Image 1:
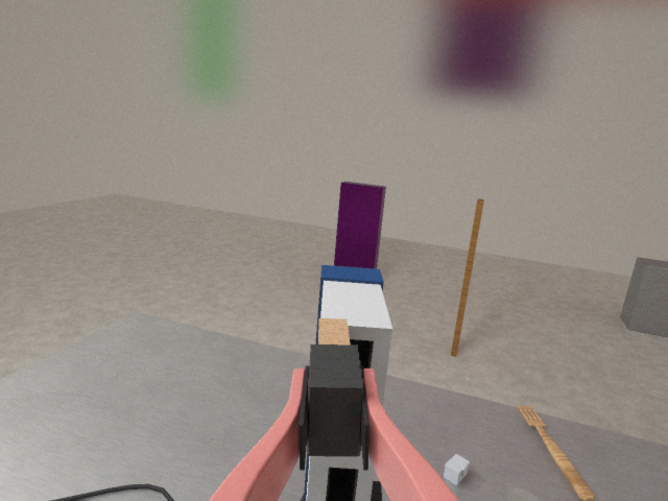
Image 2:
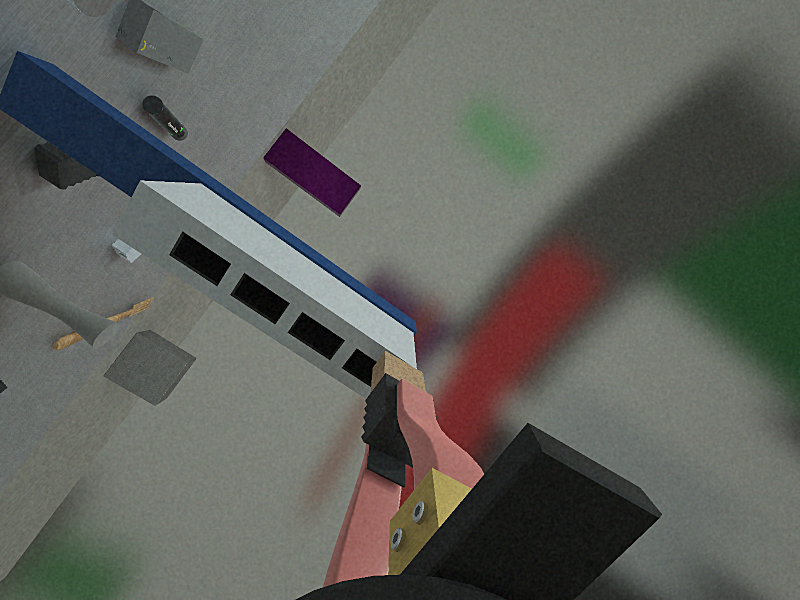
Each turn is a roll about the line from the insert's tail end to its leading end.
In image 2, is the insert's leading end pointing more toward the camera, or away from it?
away
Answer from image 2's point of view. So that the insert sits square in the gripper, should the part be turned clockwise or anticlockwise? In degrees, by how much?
2 degrees anticlockwise
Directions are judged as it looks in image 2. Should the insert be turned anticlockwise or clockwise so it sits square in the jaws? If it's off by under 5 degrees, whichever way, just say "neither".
neither
